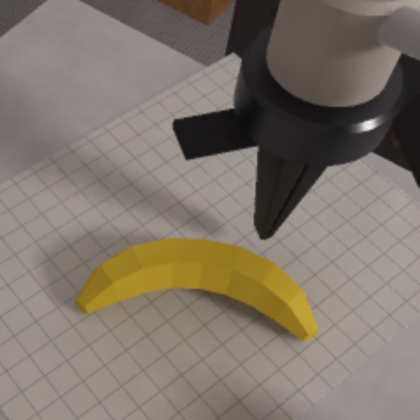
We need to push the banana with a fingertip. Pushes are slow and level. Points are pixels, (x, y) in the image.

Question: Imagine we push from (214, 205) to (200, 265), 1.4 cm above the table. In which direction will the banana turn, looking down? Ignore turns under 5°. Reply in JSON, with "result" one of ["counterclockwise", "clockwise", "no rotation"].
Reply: {"result": "no rotation"}
